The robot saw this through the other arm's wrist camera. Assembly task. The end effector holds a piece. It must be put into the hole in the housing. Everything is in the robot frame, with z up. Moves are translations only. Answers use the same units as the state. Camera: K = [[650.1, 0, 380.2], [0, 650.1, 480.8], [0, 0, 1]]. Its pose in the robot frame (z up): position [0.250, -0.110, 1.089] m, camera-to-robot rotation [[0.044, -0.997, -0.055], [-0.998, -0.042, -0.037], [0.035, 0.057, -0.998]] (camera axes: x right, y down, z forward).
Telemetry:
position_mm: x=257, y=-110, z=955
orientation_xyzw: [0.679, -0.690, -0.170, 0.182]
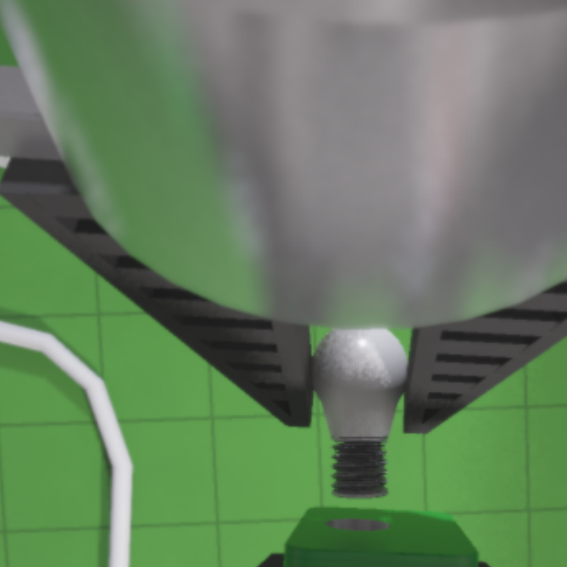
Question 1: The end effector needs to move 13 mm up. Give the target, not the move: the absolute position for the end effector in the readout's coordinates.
x=257, y=-110, z=968
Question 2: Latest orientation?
[0.679, -0.690, -0.170, 0.182]
